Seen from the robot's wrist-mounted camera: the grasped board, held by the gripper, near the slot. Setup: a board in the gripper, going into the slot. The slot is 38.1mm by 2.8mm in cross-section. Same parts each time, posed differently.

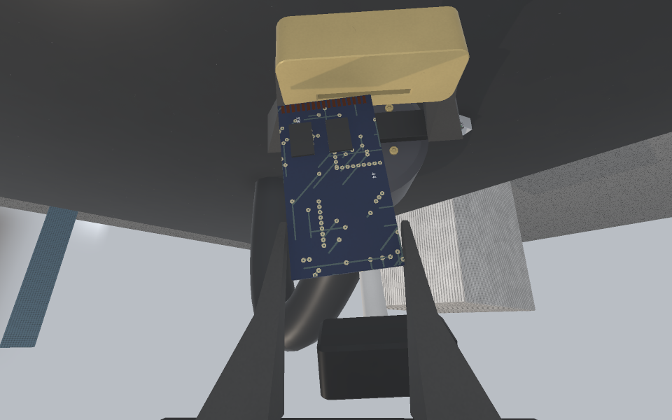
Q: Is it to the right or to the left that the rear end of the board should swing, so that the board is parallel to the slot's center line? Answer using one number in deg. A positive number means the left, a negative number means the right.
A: 4
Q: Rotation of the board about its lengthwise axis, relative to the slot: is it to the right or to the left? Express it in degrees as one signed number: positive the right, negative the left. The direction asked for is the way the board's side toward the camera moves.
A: 0
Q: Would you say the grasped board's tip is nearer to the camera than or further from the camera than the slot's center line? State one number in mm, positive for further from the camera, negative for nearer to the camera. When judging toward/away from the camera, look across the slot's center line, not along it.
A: -4
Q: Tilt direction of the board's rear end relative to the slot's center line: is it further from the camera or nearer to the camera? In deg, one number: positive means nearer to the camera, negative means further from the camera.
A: -1
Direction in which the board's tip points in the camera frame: [-0.13, -0.93, 0.35]

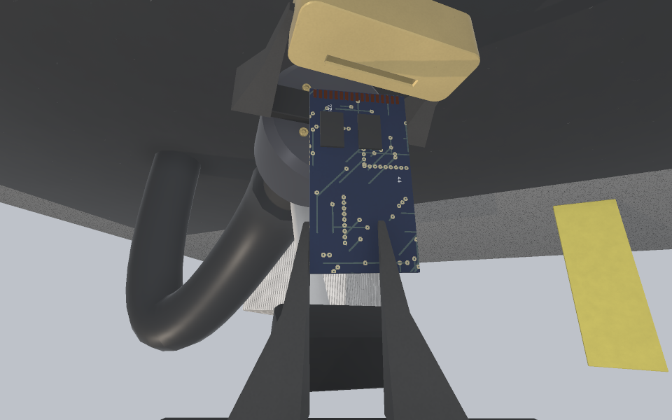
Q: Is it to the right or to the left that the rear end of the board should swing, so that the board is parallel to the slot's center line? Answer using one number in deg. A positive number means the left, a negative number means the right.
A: 0
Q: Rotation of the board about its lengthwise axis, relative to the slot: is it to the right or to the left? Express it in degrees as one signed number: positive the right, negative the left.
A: -10
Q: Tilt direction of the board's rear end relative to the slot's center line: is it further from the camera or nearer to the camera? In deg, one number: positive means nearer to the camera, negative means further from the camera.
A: -6
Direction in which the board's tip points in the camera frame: [-0.02, -0.96, 0.27]

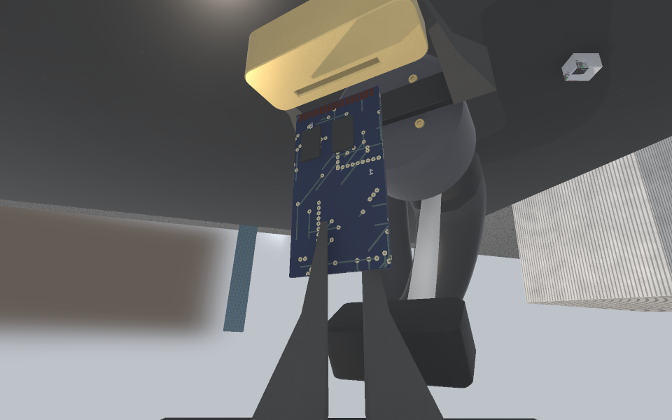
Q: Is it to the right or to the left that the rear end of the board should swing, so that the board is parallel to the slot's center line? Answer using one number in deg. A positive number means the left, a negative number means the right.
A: 0
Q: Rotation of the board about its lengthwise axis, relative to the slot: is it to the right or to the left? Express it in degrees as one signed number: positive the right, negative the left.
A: 0
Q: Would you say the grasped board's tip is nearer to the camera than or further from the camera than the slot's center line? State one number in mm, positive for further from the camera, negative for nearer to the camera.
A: 0
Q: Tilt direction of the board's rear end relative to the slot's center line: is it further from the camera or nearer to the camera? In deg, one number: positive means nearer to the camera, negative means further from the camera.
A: 0
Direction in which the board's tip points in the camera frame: [-0.01, -0.93, 0.37]

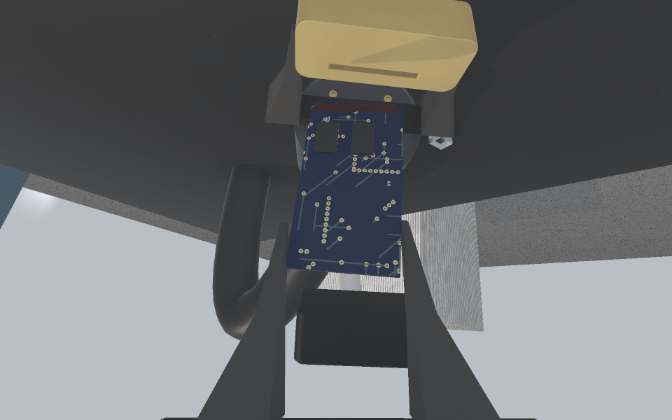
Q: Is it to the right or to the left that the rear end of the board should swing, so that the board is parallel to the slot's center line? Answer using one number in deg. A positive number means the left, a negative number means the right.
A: -4
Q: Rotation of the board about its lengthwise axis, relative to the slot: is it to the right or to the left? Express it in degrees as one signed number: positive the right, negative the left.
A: -11
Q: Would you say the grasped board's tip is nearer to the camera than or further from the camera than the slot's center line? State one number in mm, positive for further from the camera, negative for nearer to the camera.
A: -1
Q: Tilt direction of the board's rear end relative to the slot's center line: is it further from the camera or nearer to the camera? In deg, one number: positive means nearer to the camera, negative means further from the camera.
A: 1
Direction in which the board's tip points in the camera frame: [0.10, -0.91, 0.40]

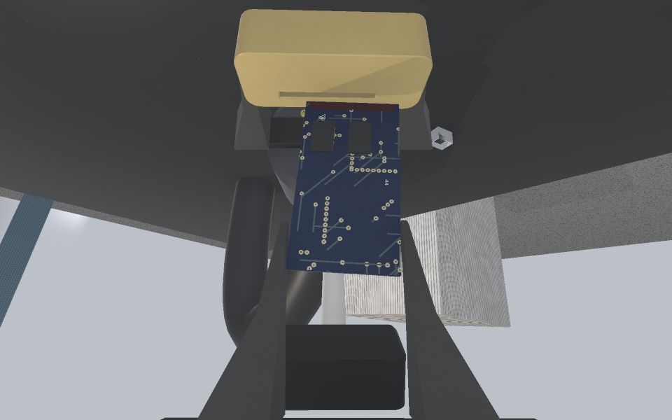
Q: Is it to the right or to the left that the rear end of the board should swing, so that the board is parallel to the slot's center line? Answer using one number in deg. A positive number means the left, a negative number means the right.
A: -4
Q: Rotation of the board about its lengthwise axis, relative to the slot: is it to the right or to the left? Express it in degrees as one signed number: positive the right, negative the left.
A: -3
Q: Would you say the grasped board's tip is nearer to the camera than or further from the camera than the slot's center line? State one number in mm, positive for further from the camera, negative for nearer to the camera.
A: 1
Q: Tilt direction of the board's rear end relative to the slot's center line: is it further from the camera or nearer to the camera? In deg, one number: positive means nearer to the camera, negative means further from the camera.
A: 0
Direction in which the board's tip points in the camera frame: [0.07, -0.92, 0.38]

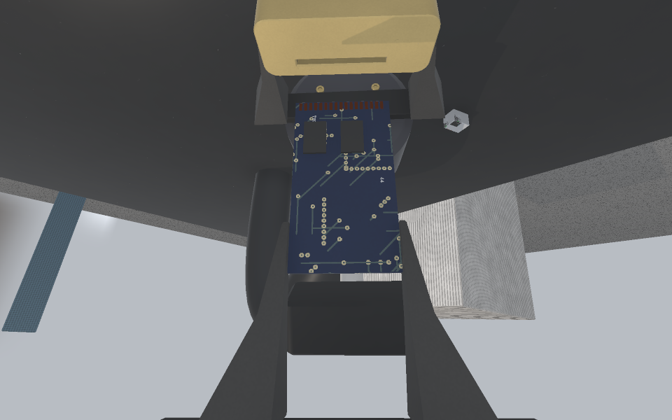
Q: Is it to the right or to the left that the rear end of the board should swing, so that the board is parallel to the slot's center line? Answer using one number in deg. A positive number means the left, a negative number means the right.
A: 0
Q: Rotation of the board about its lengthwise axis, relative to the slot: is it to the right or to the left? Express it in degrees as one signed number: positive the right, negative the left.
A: 0
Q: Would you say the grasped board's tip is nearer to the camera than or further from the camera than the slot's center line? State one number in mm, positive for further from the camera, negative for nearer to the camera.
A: 0
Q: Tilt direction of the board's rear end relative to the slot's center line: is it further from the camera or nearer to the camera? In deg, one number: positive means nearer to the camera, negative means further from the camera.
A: 0
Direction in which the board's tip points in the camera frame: [0.00, -0.93, 0.38]

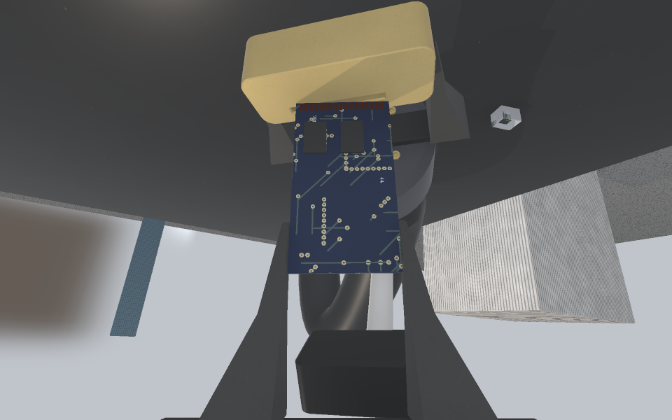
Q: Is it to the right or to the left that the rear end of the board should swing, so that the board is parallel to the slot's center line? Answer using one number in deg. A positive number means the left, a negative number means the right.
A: 0
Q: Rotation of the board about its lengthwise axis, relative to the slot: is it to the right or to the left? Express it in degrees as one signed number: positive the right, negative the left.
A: 11
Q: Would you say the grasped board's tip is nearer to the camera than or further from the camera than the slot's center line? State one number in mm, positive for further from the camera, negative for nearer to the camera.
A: 0
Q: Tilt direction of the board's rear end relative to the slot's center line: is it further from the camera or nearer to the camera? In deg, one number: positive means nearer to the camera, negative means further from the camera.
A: 0
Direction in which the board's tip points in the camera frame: [0.00, -0.92, 0.38]

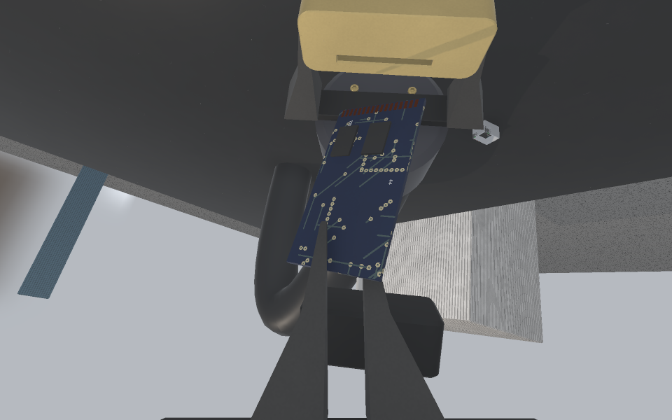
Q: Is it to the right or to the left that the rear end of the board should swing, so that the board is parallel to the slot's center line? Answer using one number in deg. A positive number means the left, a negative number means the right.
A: -11
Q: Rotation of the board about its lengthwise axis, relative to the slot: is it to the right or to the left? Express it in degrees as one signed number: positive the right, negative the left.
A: -30
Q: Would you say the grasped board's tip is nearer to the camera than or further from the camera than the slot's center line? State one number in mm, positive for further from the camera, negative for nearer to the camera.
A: 4
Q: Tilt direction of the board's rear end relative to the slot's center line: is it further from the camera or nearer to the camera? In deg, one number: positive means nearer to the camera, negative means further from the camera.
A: 0
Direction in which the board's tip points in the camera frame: [0.29, -0.89, 0.34]
